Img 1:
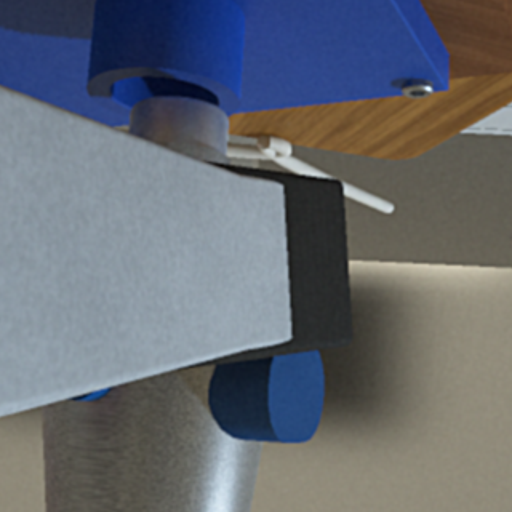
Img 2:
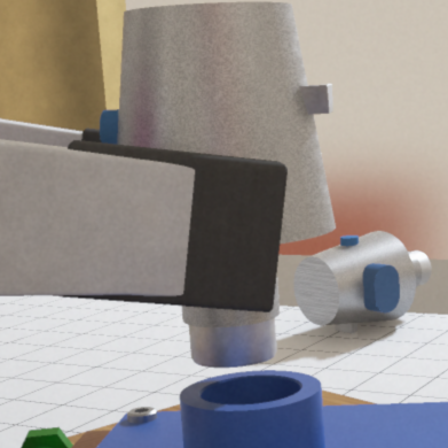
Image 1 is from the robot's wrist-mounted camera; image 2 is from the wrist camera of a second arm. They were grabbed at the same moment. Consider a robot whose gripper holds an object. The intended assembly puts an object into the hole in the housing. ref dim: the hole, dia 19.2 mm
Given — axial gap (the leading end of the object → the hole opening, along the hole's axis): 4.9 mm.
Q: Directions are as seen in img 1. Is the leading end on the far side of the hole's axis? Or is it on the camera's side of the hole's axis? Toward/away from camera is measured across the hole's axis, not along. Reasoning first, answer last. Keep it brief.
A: Img 1: leading end at (180, 113), hole at (164, 98)
Img 2: leading end at (234, 357), hole at (250, 389)
Let g be the gap along the axis, d the offset away from img 1's camera, and s the offset to the right in img 1
s ≈ 3.0 mm
In img 1 it looks 2.3 mm out along the axis: 0.94 g + 0.35 d = 2.3
In img 2 it looks -2.7 mm across the axis (right is positive): 0.74 d + 0.68 s = -2.7
Solving: g = 4.8 mm, d = -6.4 mm
Final answer: Camera's side
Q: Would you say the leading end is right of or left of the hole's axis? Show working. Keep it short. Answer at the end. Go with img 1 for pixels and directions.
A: Leading end at (180, 113), hole at (164, 98)
Gap along the axis ≈ 4.9 mm
Pushed straight in, it lands at (182, 86)
Its miss has a component of 17.0 px right
Scale that way ≈ 5.73 px/mm
Offset = 17.0 / 5.73 = 3.0 mm
Final answer: Right
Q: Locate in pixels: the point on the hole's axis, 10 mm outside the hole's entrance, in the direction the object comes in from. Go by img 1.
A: (159, 151)
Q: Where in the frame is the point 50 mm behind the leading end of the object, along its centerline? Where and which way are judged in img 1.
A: (157, 409)
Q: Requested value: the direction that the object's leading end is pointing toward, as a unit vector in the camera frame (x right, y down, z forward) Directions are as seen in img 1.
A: [0.05, -0.98, 0.19]
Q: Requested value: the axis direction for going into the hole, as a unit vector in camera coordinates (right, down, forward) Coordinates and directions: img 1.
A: [0.05, -0.98, 0.19]
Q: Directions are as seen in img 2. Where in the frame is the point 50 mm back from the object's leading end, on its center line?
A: (215, 101)
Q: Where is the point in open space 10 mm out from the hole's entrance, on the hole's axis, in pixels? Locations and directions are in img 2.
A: (247, 338)
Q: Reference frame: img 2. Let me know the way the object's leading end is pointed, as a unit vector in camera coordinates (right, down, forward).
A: [0.05, 0.98, 0.17]
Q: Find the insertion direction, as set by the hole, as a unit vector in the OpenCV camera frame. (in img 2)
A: [0.05, 0.98, 0.17]
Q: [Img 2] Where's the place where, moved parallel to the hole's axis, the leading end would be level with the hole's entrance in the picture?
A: (236, 381)
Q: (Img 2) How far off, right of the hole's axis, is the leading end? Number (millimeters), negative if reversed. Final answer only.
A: -2.7
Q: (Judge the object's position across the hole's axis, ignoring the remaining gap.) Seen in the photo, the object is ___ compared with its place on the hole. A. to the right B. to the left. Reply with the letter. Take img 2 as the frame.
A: B
